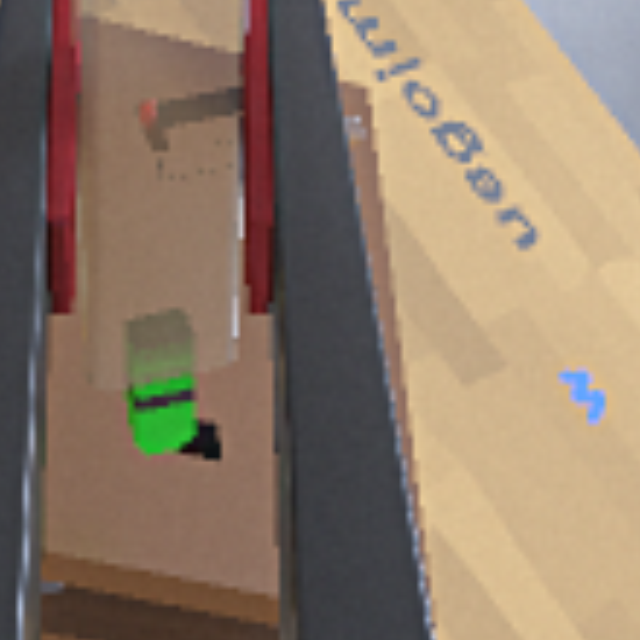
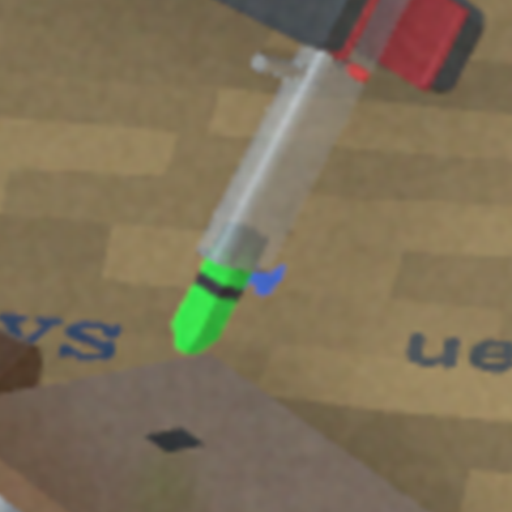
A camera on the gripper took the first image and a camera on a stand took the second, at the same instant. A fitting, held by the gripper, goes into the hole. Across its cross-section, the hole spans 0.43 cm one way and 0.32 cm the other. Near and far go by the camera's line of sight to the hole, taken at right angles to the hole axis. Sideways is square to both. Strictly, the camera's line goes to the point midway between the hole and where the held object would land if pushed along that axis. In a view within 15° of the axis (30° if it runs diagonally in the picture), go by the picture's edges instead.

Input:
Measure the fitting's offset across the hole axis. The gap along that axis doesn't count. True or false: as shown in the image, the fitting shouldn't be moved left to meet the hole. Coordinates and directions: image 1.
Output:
True
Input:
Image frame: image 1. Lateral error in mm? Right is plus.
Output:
-1.4 mm
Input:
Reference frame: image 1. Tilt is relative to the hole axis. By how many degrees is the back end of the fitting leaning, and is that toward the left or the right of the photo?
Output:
19°, toward the left.
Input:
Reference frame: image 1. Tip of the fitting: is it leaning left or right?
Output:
Right.
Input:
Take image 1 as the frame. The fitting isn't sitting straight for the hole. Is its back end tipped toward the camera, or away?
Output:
Toward
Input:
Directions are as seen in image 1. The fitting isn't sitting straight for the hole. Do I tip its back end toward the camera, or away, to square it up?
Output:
Away
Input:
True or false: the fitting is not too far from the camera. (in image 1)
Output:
True
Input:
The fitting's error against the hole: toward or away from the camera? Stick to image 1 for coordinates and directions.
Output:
Toward
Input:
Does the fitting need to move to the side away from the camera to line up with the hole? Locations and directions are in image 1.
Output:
Yes
